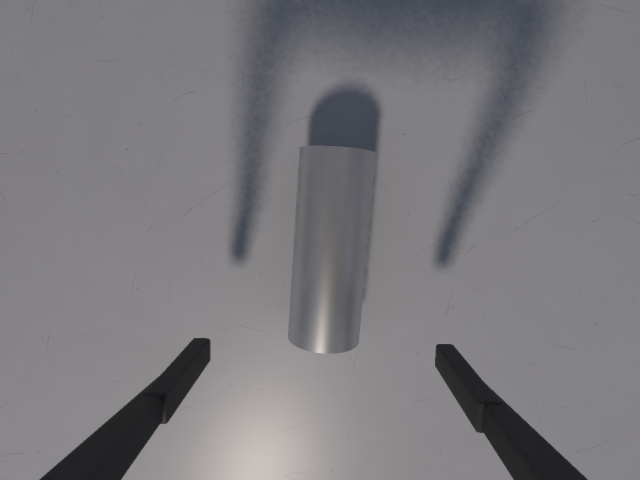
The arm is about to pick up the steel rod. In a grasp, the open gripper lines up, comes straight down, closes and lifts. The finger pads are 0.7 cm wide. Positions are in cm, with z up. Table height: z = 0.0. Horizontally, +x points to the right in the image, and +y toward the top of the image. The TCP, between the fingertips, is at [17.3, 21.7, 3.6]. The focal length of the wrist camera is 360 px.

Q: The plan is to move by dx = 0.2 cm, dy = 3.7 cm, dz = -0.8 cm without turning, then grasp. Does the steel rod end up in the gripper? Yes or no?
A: No

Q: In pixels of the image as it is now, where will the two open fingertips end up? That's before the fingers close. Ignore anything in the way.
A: [216, 256] and [436, 260]

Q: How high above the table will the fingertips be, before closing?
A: 2.9 cm

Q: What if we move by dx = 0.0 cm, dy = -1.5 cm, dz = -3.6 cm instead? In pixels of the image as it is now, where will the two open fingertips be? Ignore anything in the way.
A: [234, 347] and [412, 351]

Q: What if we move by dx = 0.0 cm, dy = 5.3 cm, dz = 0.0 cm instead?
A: [205, 218] and [440, 223]
